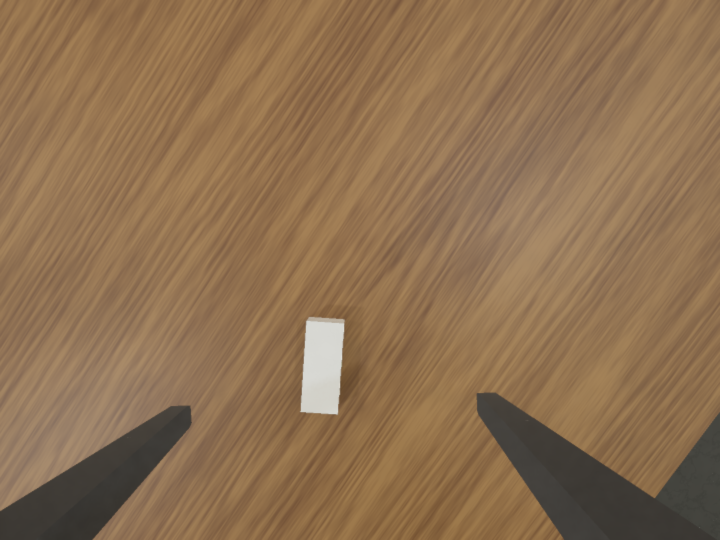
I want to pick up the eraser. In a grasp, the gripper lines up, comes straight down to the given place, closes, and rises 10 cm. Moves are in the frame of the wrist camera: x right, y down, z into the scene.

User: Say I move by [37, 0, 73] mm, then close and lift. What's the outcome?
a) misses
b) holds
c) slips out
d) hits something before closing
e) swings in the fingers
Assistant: d
